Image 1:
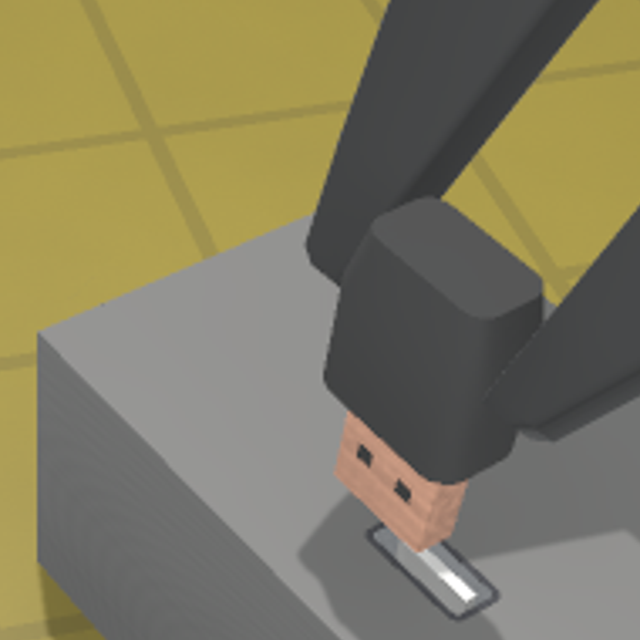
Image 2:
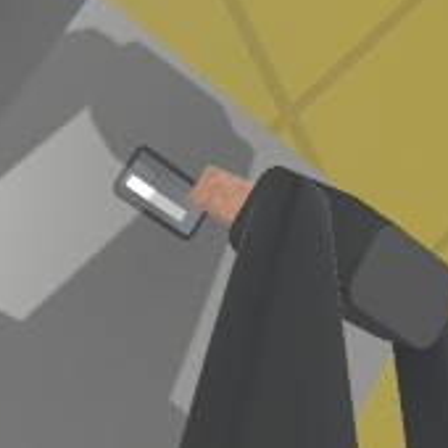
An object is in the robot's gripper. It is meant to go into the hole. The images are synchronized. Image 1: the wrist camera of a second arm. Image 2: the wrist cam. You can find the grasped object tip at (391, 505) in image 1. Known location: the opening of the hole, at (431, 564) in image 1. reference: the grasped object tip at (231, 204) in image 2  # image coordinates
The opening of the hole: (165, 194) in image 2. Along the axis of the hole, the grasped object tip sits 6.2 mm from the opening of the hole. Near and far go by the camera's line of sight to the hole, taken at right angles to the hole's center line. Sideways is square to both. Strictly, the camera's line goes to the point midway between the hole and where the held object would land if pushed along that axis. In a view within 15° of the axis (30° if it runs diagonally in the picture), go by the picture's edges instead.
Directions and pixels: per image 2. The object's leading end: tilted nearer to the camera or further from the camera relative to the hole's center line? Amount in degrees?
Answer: further, 2 deg
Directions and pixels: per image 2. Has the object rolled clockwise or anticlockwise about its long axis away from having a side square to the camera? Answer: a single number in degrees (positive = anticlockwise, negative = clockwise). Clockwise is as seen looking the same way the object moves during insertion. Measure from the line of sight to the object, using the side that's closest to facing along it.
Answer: -7
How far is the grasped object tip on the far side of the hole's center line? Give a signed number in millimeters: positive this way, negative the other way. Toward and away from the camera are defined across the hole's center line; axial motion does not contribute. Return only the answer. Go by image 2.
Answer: +4.5
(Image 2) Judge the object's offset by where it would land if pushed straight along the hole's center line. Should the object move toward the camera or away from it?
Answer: toward
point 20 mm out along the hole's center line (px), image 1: (470, 412)
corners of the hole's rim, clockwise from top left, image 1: (370, 535), (408, 515), (494, 595), (456, 616)
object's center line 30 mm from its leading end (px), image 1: (456, 257)
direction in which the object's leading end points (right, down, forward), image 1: [-0.03, 0.64, 0.77]
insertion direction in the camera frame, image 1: [-0.01, 0.66, 0.75]
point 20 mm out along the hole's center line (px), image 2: (270, 247)
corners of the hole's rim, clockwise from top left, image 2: (141, 150), (210, 199), (187, 236), (117, 187)
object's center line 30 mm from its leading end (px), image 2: (406, 287)
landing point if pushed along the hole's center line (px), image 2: (201, 189)
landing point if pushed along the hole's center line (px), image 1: (382, 549)
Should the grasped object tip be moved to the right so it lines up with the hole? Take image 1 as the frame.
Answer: yes
